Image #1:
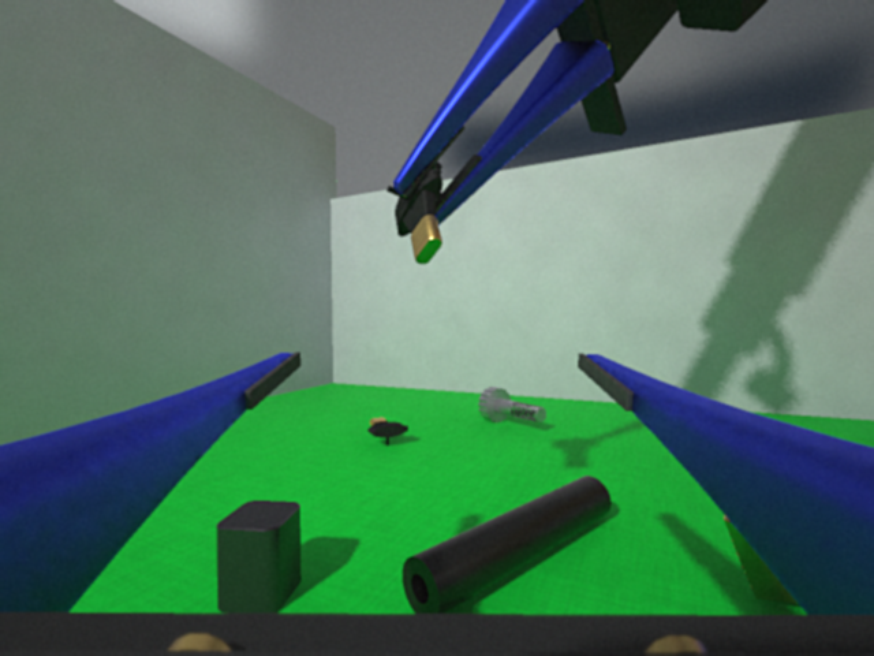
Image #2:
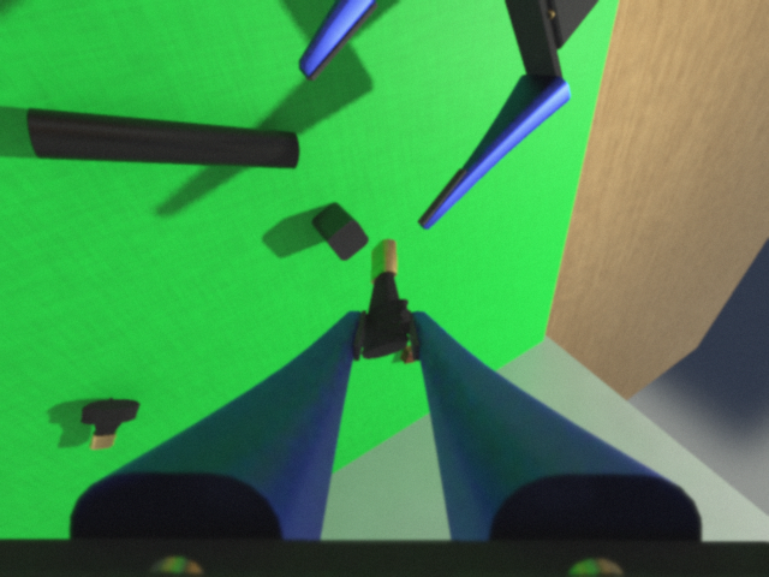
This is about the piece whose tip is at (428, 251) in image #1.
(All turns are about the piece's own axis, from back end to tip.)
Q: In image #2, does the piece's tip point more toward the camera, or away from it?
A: Away
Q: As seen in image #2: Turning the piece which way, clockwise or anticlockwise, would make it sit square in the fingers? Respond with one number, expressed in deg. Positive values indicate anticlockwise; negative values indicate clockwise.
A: 26
